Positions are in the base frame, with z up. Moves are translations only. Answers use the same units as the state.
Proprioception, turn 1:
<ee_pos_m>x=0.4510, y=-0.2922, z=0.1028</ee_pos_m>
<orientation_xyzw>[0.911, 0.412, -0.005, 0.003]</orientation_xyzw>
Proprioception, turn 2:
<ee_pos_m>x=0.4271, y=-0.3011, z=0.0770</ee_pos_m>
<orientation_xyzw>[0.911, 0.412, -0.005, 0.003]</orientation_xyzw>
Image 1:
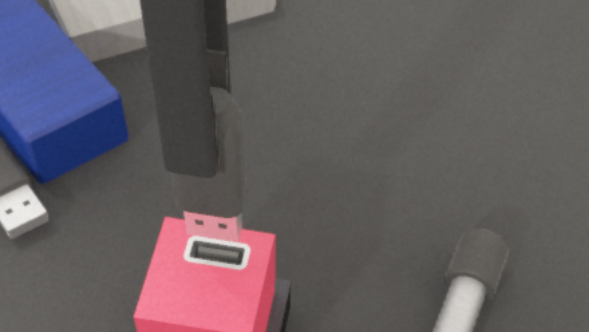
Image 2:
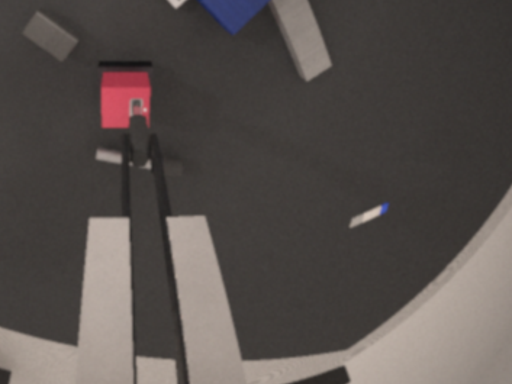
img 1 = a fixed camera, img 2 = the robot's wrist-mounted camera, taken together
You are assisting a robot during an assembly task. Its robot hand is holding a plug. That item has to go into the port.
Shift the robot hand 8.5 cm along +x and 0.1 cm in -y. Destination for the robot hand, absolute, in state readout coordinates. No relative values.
x=0.5121, y=-0.3021, z=0.0770

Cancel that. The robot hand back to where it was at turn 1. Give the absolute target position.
x=0.4510, y=-0.2922, z=0.1028
